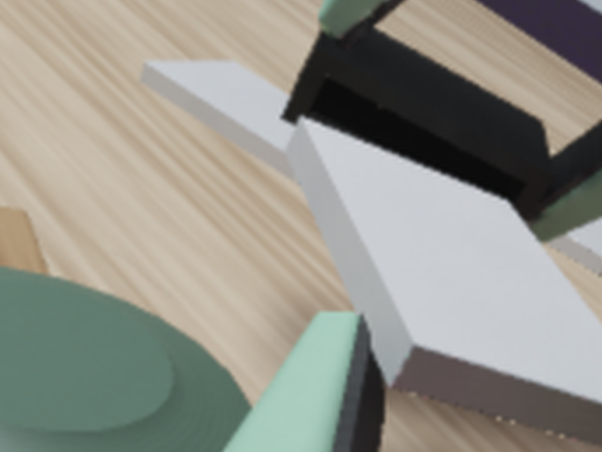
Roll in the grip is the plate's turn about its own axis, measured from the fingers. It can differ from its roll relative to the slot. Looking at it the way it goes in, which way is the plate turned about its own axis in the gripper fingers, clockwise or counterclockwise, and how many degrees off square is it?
31.1° clockwise
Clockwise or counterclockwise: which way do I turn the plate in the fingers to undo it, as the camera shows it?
counterclockwise
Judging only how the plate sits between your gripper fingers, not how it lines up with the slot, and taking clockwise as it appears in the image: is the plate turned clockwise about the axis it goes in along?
Yes
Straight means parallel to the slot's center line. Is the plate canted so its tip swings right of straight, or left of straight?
Left
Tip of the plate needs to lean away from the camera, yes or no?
Yes
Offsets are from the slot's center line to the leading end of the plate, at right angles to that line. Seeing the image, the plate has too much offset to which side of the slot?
The left
